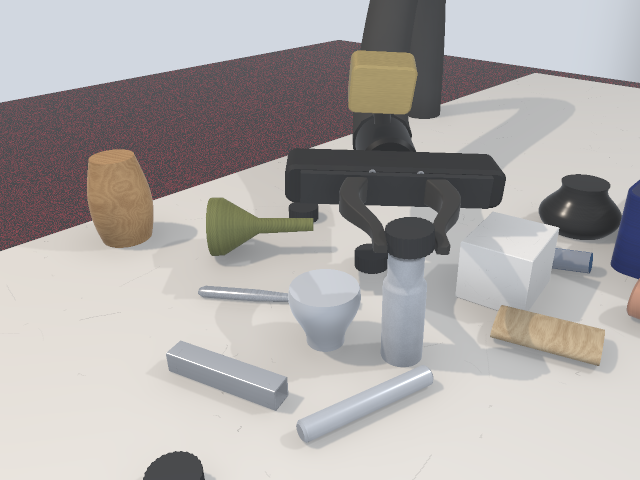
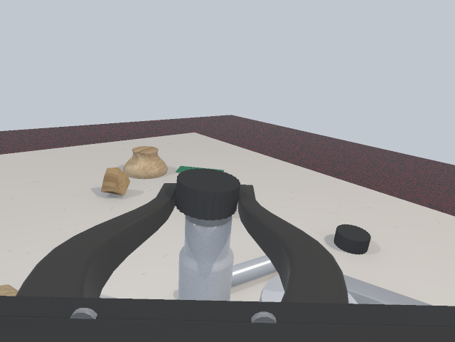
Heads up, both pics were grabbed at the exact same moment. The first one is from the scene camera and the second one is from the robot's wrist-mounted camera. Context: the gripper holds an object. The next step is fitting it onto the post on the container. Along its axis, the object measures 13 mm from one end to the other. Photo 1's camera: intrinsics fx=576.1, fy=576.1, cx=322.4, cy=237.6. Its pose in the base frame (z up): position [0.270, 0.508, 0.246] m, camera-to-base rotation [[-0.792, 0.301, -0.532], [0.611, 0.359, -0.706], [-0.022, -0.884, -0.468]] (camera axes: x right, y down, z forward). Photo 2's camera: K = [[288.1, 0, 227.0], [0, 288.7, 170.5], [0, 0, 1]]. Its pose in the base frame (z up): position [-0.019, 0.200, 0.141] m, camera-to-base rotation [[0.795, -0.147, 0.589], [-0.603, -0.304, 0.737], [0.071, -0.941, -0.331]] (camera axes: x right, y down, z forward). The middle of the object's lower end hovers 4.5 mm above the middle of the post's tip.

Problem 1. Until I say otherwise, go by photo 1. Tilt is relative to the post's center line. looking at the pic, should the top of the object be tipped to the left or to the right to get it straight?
right
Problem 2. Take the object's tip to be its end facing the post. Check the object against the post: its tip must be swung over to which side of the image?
Left
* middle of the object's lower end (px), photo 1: (410, 247)
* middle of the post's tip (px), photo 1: (406, 252)
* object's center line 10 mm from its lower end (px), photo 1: (409, 232)
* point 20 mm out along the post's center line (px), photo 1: (408, 222)
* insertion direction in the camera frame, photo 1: [0.02, 0.88, 0.47]
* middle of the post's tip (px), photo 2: (208, 215)
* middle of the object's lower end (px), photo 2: (206, 204)
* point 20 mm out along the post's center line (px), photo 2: (211, 175)
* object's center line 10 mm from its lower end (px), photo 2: (208, 185)
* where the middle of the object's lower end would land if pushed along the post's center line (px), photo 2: (205, 213)
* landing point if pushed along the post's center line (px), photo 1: (409, 253)
